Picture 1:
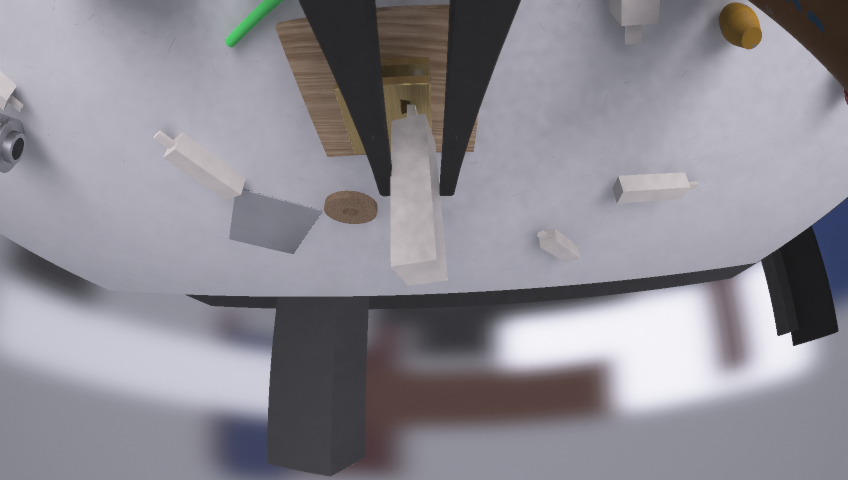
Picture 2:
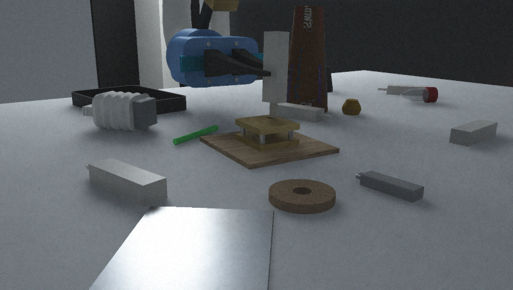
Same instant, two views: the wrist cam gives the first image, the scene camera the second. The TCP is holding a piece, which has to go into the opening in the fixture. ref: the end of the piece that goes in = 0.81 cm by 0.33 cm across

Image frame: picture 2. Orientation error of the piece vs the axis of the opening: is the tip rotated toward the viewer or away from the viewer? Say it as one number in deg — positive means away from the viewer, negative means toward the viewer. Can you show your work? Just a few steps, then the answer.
If it were straight, the piece would be seen about 78° from end-on
It's seen about 82° from end-on
Its back end leans 82 - 78 = 4° away from the viewer, so its tip points toward the viewer
Final answer: -4
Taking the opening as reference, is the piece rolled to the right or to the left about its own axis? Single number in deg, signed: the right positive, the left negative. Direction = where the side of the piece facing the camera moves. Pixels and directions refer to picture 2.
12
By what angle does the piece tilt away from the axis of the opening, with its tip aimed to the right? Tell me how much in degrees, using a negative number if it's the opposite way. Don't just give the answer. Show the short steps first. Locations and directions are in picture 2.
Tip at [273, 117]
50 mm back along its center line: [275, 62]
If it were straight, that would be at [274, 62]
The difference has a component of 0.8 px to the right
At about 1.12 px/mm, that's 0.8 / 1.12 = 0.7 mm
Its back end leans asin(0.7 / 50) = 1° that way, so its tip points to the left
Final answer: -1
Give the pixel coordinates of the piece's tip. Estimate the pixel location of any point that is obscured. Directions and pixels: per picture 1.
[413, 110]
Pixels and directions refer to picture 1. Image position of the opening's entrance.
[405, 106]
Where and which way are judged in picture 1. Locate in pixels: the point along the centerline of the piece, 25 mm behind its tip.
[415, 151]
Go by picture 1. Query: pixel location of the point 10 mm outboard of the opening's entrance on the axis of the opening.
[404, 122]
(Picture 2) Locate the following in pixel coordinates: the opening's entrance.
[269, 117]
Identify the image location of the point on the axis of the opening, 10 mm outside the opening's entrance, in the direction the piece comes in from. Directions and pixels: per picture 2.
[269, 107]
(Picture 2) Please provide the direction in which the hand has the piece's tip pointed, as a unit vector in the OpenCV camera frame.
[-0.02, 0.98, 0.21]
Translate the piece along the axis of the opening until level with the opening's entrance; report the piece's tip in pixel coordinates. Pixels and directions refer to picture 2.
[273, 117]
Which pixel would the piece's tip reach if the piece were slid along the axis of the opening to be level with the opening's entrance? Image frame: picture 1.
[413, 109]
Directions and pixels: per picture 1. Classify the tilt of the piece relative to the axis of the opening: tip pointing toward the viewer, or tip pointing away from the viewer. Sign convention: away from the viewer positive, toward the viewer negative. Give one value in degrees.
3
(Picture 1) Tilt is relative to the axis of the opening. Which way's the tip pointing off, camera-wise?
Away from the camera.
